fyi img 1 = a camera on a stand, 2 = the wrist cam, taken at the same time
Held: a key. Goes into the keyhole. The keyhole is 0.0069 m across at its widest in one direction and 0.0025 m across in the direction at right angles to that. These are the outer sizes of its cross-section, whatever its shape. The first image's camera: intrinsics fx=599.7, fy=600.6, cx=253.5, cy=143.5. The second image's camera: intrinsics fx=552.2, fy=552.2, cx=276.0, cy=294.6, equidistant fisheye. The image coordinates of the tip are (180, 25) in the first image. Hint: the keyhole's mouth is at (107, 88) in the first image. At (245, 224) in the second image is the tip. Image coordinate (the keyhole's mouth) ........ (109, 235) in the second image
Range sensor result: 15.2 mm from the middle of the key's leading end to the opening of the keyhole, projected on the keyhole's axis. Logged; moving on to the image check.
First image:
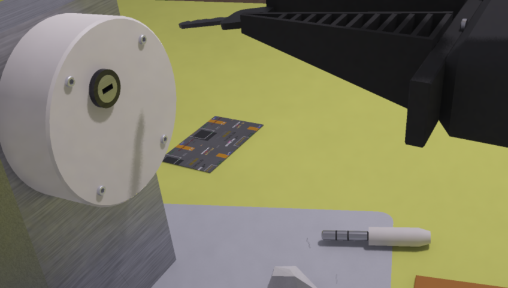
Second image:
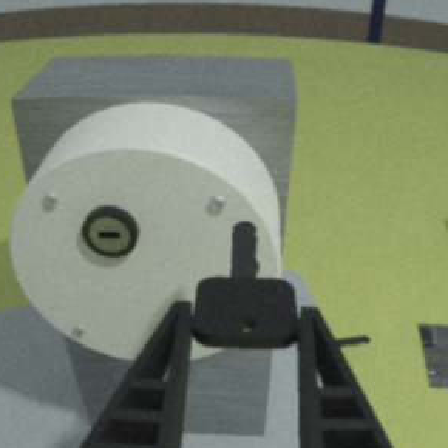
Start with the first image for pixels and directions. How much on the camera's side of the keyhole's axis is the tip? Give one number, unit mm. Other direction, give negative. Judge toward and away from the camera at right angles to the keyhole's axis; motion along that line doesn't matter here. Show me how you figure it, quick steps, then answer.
The first image: tip at (180, 25), keyhole at (107, 88)
The second image: tip at (245, 224), keyhole at (109, 235)
Let g be the gap along the axis, d the offset away from the first image's camera, and s the offset downward in the first image
s ≈ -31.5 mm
In the first image it looks 29.2 mm out along the axis: 0.75 g + 0.66 d + 0.05 s = 29.2
In the second image it looks 30.5 mm across the axis (right is positive): 1.0 d - 0.04 s = 30.5
Solving: g = 15.3 mm, d = 29.2 mm
=> -29.2
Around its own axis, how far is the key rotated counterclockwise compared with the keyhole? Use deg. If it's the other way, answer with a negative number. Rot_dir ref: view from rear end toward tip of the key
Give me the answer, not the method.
0
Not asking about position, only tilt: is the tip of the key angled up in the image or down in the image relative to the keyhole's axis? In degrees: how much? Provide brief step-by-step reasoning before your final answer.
Tip at (180, 25)
30 mm back along its center line: (234, 19)
If it were straight, that would be at (235, 28)
The difference has a component of 9.2 px up in the image
At about 2.31 px/mm, that's 9.2 / 2.31 = 4.0 mm
Its rear end leans asin(4.0 / 30) = 8° that way, so its tip points down in the image
=> 8° down
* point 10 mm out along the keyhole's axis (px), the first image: (125, 91)
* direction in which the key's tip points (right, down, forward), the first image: [-0.86, -0.01, 0.51]
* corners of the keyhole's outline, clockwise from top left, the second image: (97, 231), (120, 232), (121, 238), (98, 238)
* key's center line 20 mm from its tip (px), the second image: (245, 265)
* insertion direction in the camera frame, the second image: [-0.02, -0.67, 0.74]
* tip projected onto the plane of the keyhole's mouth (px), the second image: (246, 192)
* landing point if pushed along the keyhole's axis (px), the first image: (154, 23)
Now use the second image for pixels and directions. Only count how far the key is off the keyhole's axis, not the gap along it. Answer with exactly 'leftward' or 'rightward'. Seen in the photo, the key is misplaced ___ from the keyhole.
rightward
